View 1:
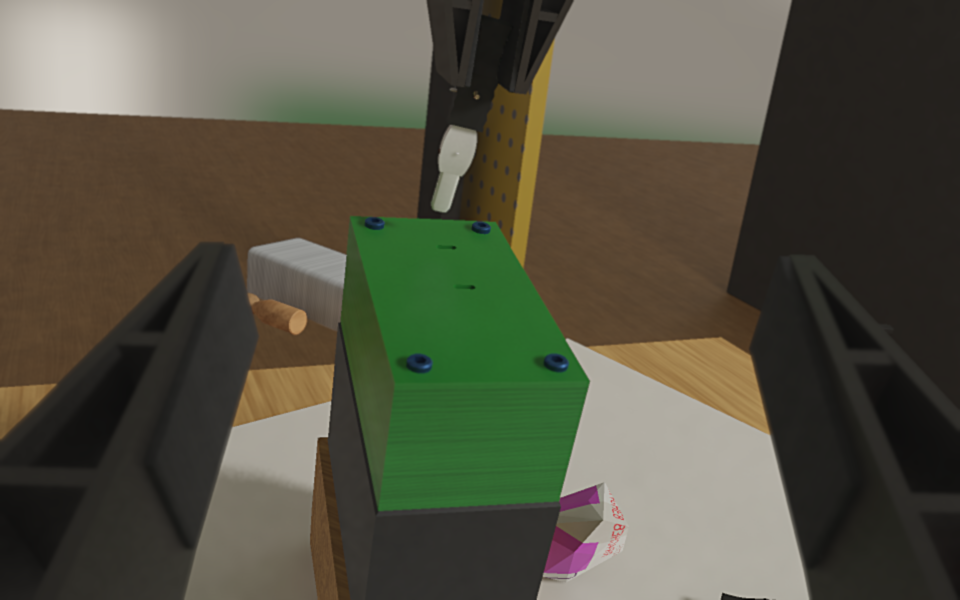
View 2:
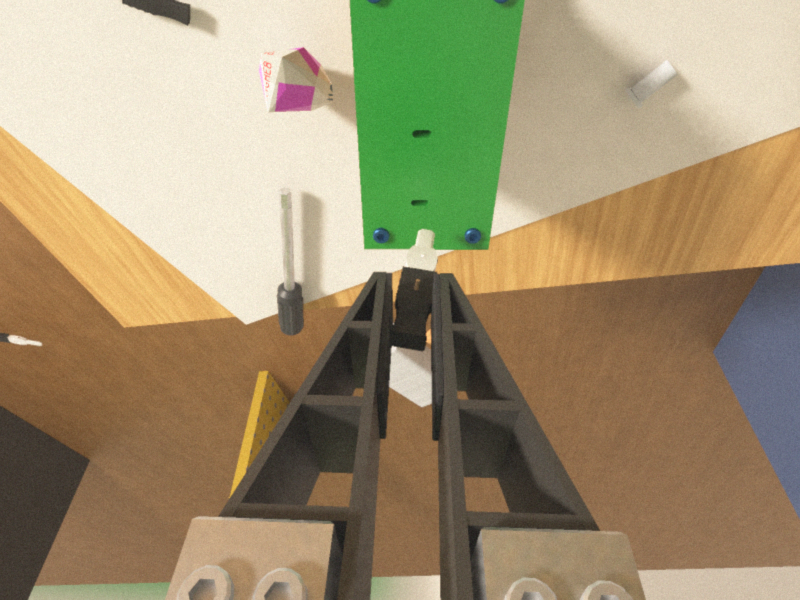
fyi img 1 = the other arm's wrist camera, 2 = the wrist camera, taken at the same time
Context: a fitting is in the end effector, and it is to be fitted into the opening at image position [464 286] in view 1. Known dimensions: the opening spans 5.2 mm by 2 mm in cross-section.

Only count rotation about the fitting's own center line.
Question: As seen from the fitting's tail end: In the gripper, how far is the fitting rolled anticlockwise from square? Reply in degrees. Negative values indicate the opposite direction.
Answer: -6.1

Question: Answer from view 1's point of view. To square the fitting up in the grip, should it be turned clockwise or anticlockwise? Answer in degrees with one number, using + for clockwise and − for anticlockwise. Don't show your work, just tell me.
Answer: -6.1

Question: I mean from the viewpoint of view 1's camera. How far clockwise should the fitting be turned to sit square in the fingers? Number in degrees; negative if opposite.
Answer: -6.1
